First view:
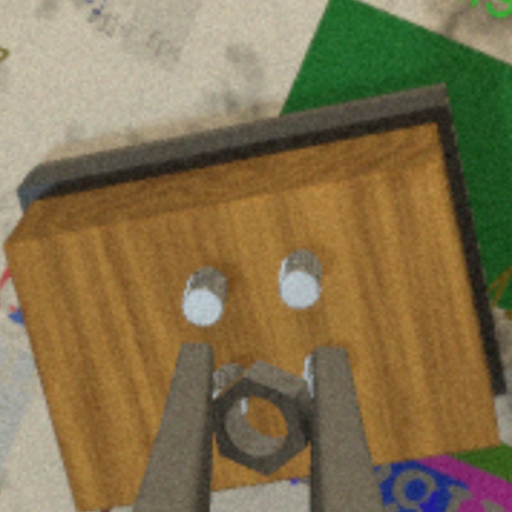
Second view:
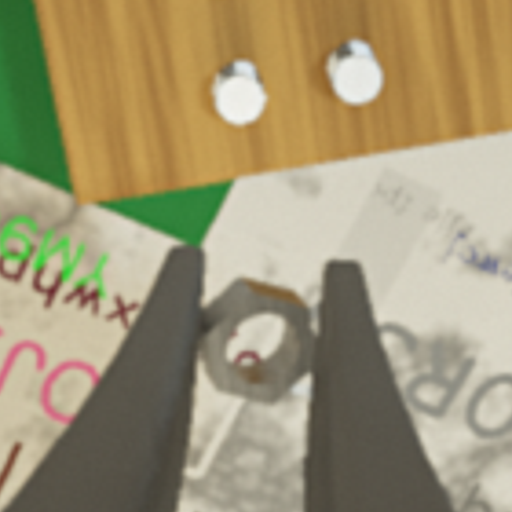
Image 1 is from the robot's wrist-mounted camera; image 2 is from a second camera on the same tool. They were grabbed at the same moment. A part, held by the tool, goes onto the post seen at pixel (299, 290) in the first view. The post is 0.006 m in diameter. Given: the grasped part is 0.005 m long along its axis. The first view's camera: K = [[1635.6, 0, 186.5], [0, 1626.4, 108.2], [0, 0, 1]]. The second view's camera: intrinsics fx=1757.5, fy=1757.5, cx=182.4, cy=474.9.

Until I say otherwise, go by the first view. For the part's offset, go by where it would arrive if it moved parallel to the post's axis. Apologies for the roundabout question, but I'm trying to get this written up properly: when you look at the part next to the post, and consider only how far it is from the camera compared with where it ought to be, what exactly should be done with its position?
Move it farther from the camera
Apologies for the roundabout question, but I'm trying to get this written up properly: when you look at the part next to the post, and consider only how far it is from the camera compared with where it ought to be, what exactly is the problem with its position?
It's too close to the camera
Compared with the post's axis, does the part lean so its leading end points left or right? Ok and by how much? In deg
14° right
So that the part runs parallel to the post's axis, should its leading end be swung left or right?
left
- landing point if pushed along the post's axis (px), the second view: (235, 174)
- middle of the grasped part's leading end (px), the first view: (271, 407)
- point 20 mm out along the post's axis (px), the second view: (243, 137)
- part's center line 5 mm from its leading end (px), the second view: (262, 349)
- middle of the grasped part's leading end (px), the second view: (248, 329)
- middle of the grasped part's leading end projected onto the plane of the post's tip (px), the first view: (299, 229)
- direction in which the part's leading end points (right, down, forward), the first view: [0.35, -0.22, 0.91]
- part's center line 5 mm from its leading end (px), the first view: (256, 426)
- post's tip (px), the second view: (239, 99)
